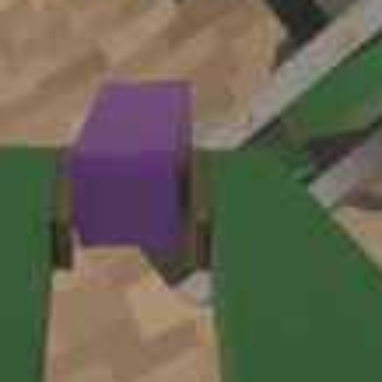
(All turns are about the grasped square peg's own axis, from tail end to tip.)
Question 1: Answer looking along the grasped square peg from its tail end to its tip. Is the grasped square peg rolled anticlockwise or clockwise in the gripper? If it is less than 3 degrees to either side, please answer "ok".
anticlockwise
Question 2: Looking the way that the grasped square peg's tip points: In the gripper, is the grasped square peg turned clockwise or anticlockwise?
anticlockwise
